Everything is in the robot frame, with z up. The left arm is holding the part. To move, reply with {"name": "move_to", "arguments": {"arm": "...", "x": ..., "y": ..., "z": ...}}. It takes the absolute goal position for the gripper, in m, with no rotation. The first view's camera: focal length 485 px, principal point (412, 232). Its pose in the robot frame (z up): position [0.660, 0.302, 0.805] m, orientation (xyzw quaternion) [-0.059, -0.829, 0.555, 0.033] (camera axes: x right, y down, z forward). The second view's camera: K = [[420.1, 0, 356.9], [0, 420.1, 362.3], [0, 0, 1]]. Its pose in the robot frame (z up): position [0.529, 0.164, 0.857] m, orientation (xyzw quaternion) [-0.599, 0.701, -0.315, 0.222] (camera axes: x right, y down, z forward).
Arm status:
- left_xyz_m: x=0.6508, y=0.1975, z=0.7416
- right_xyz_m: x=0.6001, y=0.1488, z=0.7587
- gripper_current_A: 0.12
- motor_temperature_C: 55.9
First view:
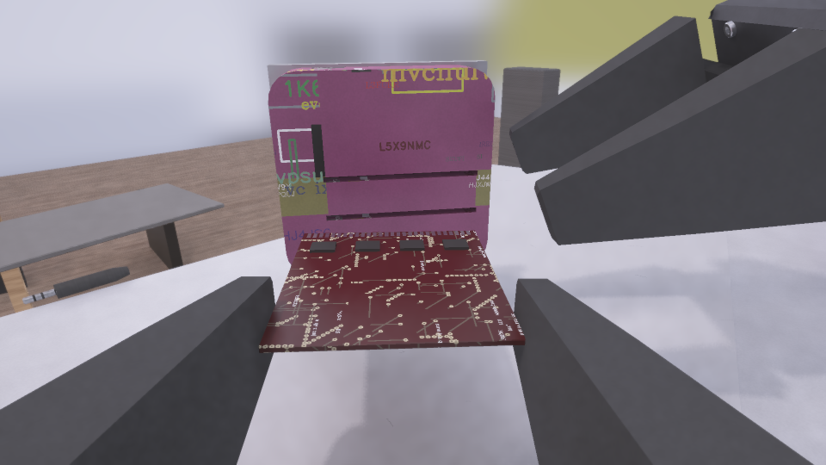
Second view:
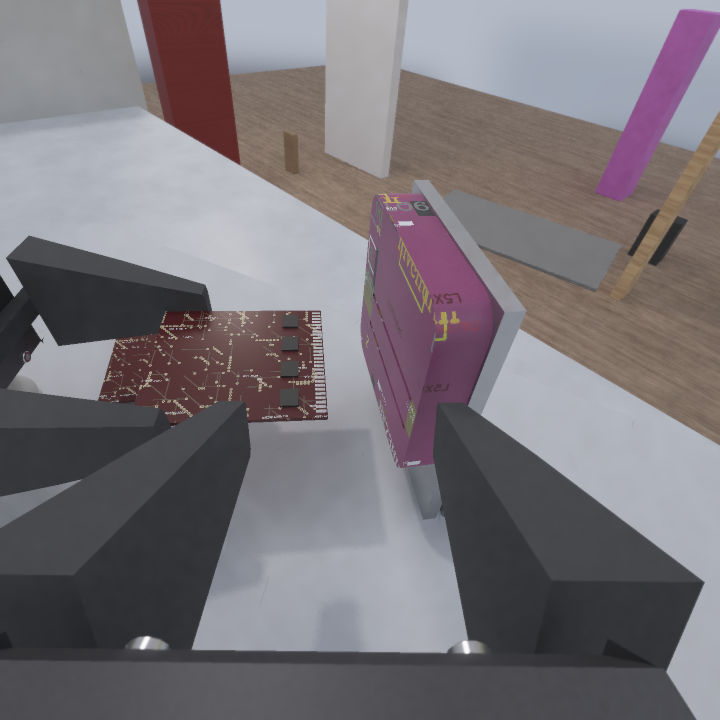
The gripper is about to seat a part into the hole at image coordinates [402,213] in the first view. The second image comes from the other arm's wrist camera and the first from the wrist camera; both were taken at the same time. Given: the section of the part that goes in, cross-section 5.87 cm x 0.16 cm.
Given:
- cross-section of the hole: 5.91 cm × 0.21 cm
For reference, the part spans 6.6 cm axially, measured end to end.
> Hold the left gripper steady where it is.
{"name": "move_to", "arguments": {"arm": "left", "x": 0.6508, "y": 0.1975, "z": 0.7416}}
